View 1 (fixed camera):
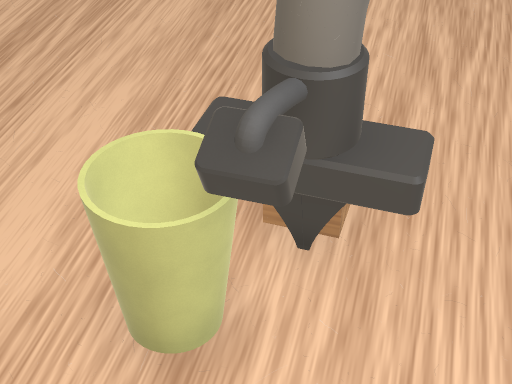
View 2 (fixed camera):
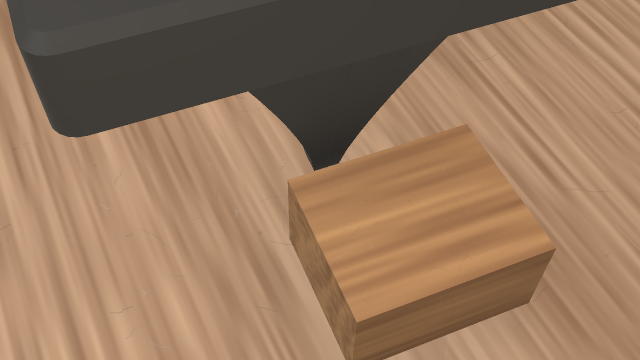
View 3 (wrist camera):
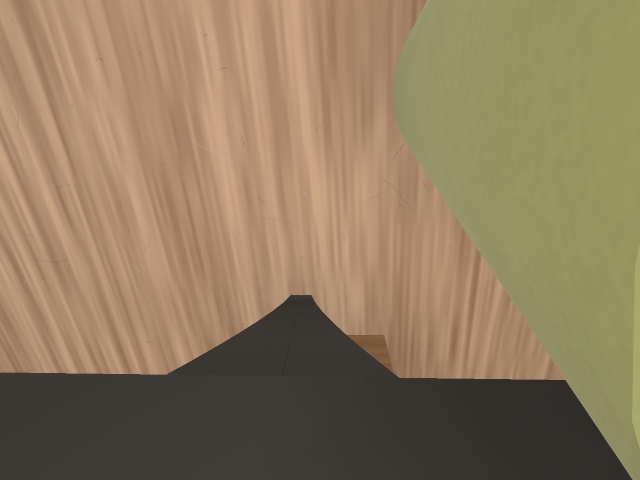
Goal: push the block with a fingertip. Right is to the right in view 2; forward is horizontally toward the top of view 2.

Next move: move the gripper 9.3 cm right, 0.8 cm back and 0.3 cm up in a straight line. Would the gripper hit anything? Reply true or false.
true
